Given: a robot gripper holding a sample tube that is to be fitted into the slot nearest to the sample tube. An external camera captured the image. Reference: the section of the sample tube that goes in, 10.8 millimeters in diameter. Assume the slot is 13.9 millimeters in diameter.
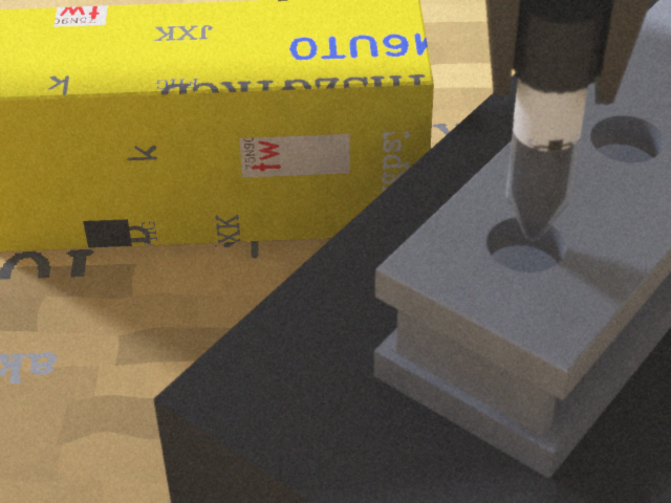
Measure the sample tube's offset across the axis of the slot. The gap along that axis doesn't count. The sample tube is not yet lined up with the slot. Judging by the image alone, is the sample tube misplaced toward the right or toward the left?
Toward the right
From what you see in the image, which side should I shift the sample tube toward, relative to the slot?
The left
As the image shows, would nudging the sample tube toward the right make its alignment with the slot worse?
Yes
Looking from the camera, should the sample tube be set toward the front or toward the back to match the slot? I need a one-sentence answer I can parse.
It should be set toward the front.
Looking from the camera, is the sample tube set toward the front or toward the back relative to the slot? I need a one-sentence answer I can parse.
It is set toward the back.
